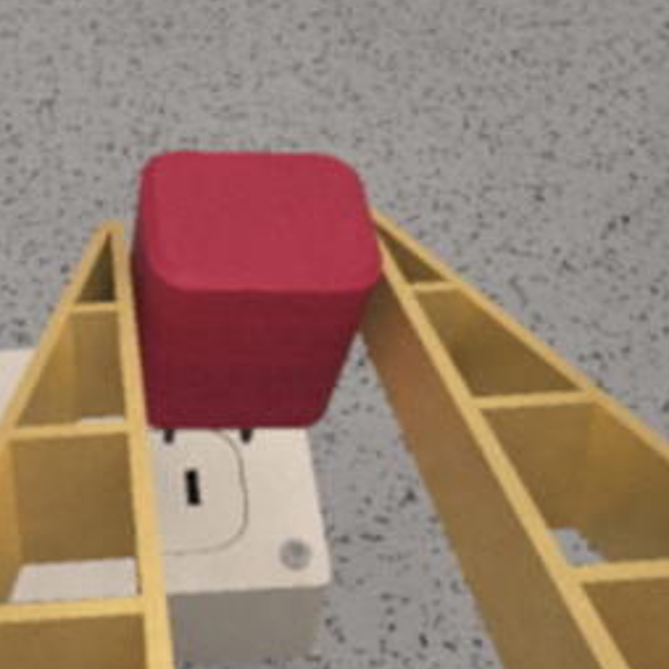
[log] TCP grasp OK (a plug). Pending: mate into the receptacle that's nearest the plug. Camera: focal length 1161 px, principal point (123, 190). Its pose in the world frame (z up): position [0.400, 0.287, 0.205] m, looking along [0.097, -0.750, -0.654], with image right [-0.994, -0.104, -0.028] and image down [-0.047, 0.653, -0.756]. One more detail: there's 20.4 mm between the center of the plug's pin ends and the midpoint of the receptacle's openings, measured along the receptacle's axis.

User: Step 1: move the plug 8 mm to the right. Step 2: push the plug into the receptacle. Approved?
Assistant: Not yet. That move goes the wrong way. Swing the plug's back end 6 degrees to the left, pivoting on its tip. Move the plug 8 mm to the left. Then slide it straight in.

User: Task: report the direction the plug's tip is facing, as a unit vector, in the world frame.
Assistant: [0.12, -0.09, -0.99]

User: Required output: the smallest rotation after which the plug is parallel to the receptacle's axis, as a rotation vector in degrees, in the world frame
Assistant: [1, 7, 0]

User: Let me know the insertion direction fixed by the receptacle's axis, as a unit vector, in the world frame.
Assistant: [0.01, -0.07, -1.00]

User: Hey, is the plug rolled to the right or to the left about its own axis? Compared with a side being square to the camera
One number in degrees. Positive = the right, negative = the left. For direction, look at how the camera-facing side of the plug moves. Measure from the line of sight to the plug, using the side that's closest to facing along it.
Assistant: 19

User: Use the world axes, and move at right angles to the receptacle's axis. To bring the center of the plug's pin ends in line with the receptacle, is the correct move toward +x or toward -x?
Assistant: +x
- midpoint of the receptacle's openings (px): (156, 489)
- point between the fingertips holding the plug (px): (236, 261)
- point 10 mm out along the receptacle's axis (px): (156, 458)
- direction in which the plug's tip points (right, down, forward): [-0.09, 0.68, 0.73]
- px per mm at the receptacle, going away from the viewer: 5.0
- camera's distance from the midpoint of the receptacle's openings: 21.3 cm
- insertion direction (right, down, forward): [0.03, 0.71, 0.71]
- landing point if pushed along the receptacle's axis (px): (201, 493)
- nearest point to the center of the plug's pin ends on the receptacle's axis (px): (156, 424)
